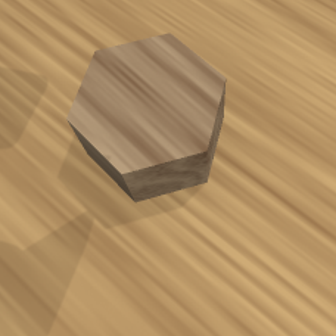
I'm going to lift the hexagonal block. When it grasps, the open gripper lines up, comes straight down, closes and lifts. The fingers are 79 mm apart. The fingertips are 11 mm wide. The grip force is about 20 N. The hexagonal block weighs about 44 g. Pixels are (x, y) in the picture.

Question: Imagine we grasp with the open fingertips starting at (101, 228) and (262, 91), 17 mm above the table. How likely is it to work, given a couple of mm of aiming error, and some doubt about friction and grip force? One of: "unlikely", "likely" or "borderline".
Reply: borderline
